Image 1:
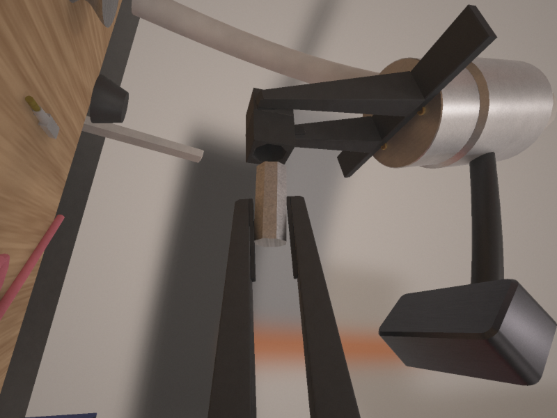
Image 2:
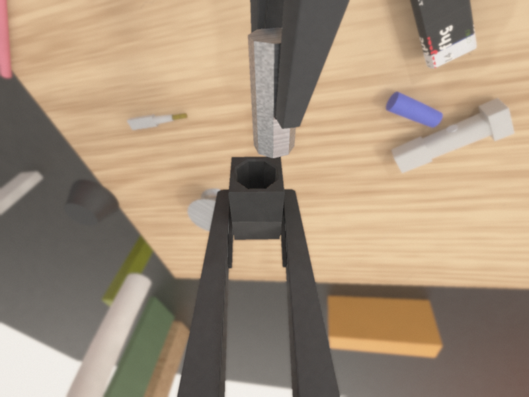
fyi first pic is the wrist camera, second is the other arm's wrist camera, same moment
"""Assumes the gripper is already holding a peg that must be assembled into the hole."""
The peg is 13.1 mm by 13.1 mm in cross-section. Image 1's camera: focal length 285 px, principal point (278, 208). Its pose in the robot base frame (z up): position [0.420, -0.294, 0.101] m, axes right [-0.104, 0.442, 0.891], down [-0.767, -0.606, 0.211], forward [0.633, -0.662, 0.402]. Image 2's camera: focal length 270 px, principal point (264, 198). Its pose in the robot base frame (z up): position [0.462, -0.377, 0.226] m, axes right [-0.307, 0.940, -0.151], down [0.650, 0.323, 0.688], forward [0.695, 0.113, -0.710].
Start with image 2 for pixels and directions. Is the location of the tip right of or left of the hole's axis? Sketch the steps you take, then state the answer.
Tip at (274, 145), hole at (256, 173)
Gap along the axis ≈ 11.9 mm
Pushed straight in, it lands at (272, 170)
Its miss has a component of 16.3 px right
Scale that way ≈ 2.64 px/mm
Offset = 16.3 / 2.64 = 6.2 mm
Answer: Right
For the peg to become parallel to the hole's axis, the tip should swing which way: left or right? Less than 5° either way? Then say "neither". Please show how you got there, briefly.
Tip at (274, 145)
30 mm back along its center line: (274, 51)
If it were straight, that would be at (278, 53)
The difference has a component of 3.7 px left
At about 3.77 px/mm, that's 3.7 / 3.77 = 1.0 mm
Its tail end leans asin(1.0 / 30) = 2° that way, so its tip points right
Answer: neither
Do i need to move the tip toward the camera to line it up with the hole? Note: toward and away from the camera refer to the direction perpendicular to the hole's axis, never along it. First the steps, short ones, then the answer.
Image 2: tip at (274, 145), hole at (256, 173)
Image 1: tip at (271, 169), hole at (269, 154)
Let g be the gap along the axis, d the offset away from image 2's camera, and s the offset to the right in image 2
s ≈ 6.1 mm
In image 2 it looks 9.4 mm out along the axis: 0.73 g + 0.68 d - 0.03 s = 9.4
In image 1 it looks 6.4 mm out along the axis: 0.83 g - 0.18 d - 0.52 s = 6.4
Solving: g = 11.8 mm, d = 1.4 mm
Answer: Yes
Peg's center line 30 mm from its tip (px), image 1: (270, 233)
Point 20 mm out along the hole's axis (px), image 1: (271, 191)
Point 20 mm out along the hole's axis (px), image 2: (255, 127)
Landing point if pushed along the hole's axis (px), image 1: (270, 147)
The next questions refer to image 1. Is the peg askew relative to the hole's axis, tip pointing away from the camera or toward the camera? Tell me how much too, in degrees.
Toward, 1°
